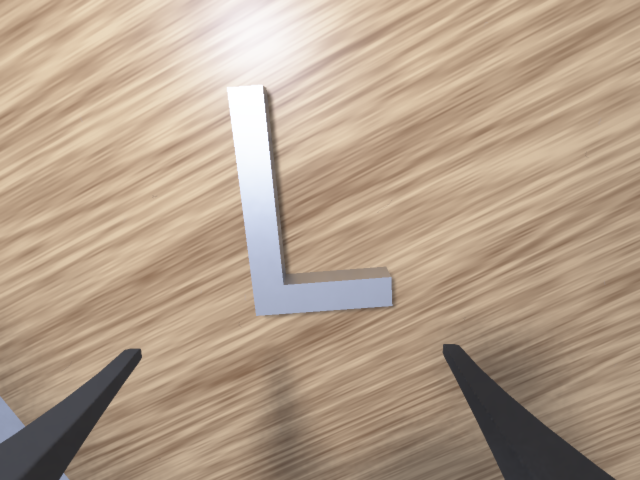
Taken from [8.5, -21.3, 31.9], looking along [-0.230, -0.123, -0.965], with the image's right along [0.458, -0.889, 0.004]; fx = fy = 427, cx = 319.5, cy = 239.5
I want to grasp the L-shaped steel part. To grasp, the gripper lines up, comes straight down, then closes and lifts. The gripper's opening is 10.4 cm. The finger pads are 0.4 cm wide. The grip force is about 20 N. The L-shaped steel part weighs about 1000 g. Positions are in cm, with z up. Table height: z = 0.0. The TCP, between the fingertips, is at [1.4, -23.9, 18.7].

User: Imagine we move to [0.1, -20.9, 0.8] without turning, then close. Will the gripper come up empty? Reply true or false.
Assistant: false

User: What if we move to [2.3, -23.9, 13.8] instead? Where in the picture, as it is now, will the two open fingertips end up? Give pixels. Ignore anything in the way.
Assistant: [192, 281] and [422, 278]

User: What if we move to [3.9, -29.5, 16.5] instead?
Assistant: [319, 333] and [580, 329]
